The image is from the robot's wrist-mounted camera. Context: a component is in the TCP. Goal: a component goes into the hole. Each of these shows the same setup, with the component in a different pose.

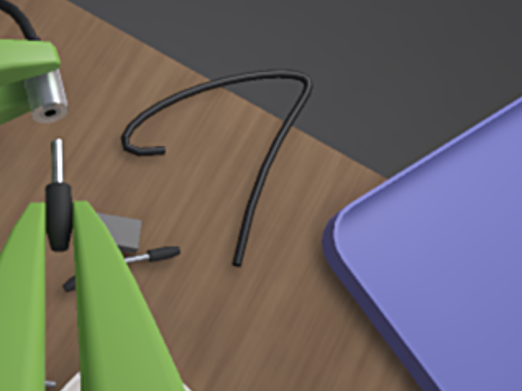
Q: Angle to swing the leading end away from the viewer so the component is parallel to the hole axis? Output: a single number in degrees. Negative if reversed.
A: -5

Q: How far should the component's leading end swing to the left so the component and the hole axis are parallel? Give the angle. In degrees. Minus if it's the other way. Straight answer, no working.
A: 10

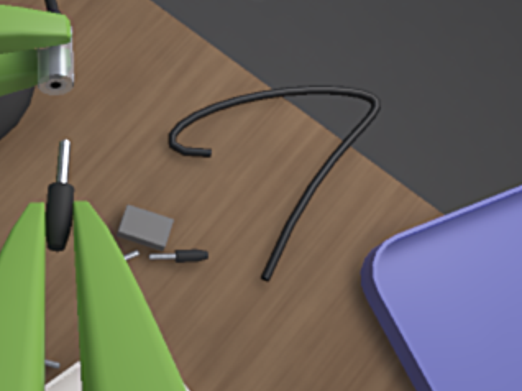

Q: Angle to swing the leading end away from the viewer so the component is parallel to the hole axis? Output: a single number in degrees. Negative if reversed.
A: -5

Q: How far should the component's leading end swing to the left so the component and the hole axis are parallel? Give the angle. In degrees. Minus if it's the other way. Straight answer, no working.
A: 5

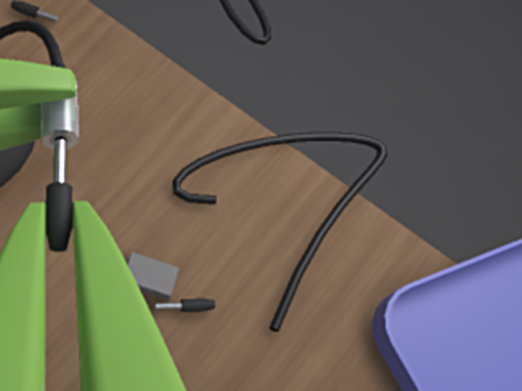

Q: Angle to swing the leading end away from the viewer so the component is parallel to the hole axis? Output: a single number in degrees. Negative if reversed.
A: 0

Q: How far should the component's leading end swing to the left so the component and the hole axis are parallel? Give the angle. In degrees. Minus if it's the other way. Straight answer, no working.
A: 2

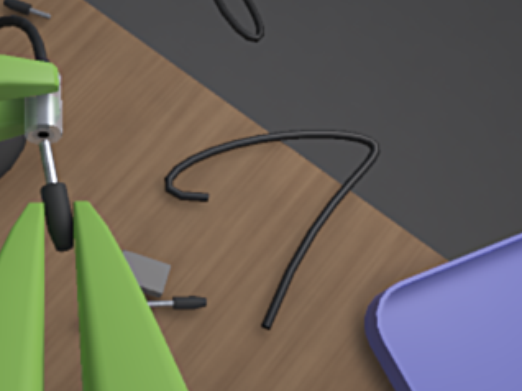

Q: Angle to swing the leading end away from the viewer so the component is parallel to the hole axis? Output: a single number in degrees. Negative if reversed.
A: 0

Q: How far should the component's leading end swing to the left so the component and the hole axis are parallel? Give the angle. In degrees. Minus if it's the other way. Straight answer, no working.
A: -9

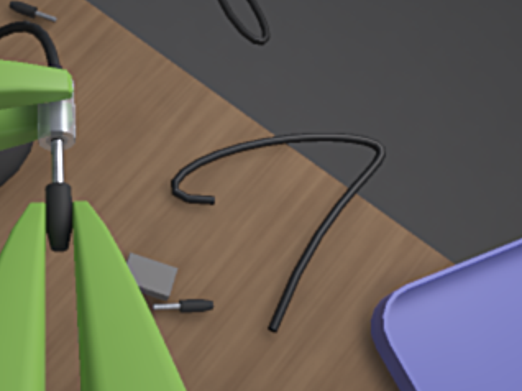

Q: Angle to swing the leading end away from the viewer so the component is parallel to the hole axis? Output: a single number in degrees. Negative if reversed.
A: 0

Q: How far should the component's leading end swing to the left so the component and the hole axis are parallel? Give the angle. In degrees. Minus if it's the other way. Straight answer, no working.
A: 0

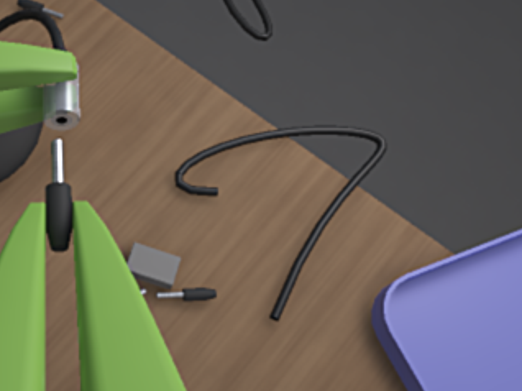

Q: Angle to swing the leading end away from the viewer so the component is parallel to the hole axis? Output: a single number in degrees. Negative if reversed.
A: 0

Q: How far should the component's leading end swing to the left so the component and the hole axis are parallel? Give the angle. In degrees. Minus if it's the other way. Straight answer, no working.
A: 0
